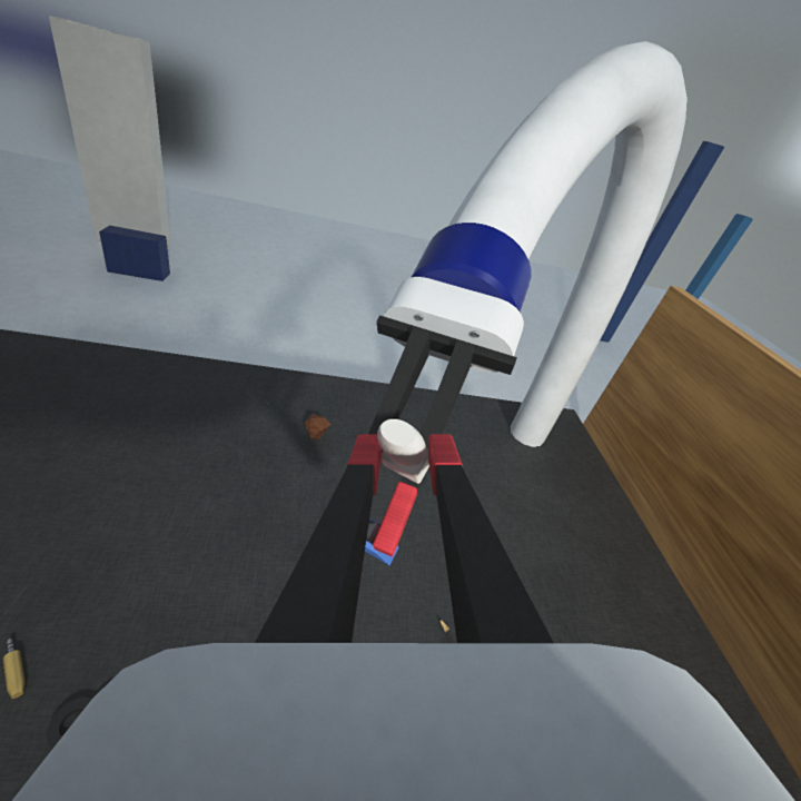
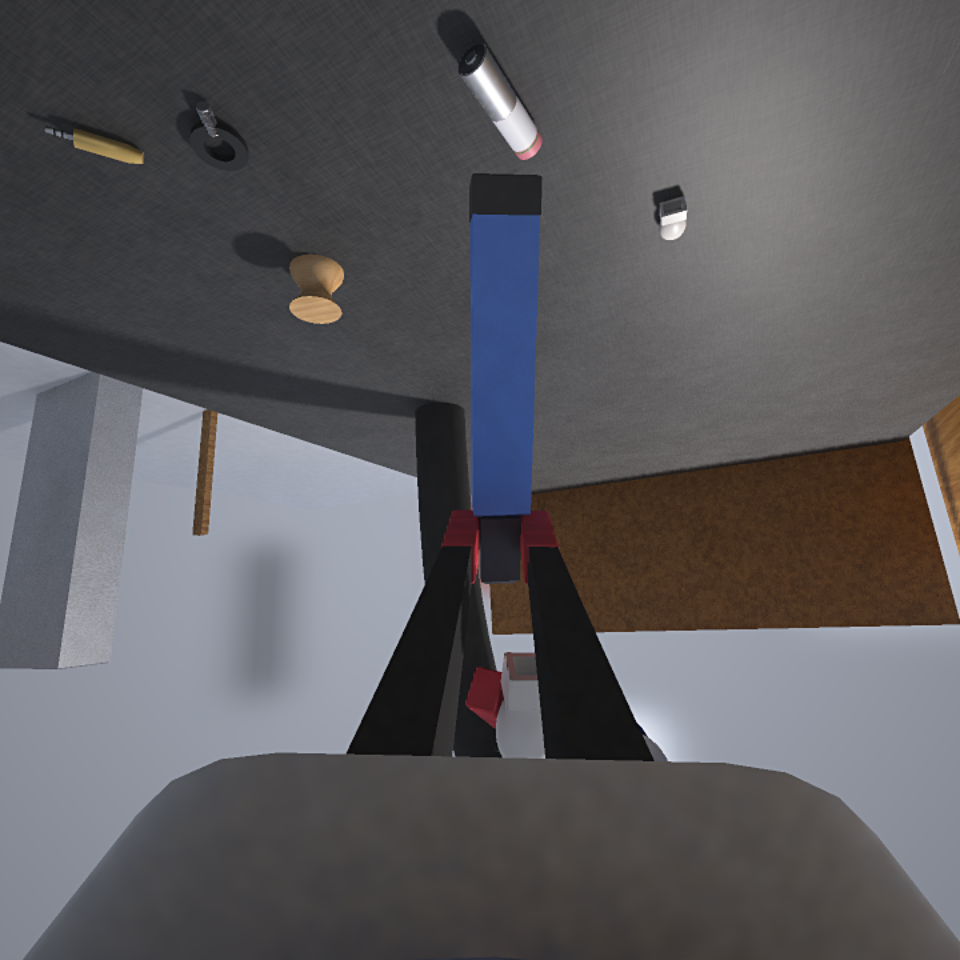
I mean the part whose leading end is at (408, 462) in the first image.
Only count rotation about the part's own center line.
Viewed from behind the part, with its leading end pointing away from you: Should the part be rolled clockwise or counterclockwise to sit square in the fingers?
Counterclockwise
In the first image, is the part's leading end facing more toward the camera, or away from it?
Away
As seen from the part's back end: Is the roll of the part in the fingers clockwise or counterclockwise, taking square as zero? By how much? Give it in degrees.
Clockwise, 29.7°
